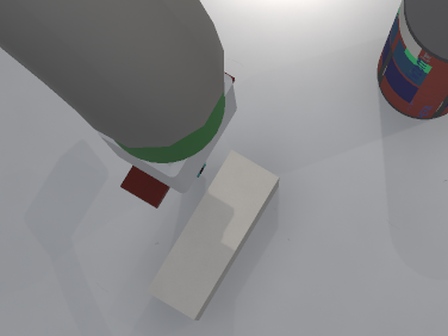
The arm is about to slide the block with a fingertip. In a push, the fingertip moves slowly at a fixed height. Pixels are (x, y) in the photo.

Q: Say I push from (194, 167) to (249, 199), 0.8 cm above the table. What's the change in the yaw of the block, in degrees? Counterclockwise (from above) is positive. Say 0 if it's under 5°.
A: -25
